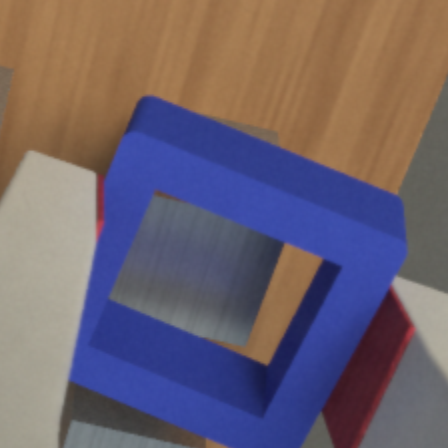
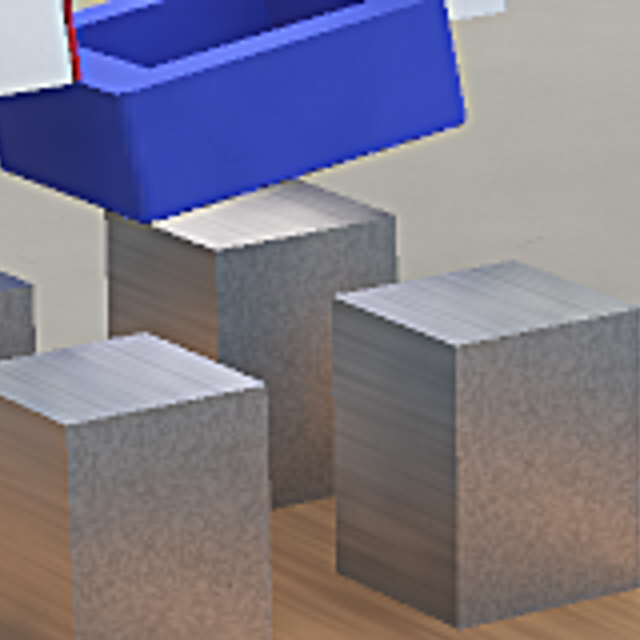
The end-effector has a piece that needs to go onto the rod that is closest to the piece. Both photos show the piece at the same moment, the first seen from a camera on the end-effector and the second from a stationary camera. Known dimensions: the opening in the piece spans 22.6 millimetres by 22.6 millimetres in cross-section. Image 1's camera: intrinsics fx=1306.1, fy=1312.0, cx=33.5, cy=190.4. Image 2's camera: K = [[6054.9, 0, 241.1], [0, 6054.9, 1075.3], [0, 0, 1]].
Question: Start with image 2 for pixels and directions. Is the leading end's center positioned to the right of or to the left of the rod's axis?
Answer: left
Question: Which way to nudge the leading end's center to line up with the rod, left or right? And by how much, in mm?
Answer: 2 mm right
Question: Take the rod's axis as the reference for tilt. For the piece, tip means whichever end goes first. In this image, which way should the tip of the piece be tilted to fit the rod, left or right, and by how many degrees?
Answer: Left, 9.4 degrees
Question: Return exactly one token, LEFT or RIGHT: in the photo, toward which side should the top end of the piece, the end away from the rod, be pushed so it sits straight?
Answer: RIGHT
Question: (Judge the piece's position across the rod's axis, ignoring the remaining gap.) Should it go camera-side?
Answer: Yes.
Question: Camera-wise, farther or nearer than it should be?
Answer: Farther
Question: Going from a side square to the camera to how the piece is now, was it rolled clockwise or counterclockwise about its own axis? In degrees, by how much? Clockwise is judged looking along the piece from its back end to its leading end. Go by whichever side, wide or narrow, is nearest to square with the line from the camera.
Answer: 23.4° counterclockwise
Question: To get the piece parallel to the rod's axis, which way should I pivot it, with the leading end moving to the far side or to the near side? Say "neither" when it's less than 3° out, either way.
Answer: neither
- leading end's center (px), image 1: (219, 259)
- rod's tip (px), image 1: (194, 272)
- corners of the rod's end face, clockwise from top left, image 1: (140, 192), (290, 227), (245, 347), (103, 314)
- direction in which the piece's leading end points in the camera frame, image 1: [0.21, -0.41, 0.89]
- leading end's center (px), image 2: (230, 146)
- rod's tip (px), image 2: (249, 210)
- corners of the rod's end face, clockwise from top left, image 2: (104, 205), (281, 173), (396, 215), (215, 250)
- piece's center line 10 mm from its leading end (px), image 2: (210, 42)
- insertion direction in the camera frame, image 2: [0.02, 0.92, 0.39]
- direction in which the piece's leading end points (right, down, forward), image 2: [0.19, 0.90, 0.39]
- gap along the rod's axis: 5 mm
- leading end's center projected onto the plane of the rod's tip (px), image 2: (231, 195)
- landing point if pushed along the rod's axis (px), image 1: (218, 239)
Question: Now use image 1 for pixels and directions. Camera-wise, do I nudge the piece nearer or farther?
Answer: farther
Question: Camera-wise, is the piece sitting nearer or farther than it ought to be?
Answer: nearer
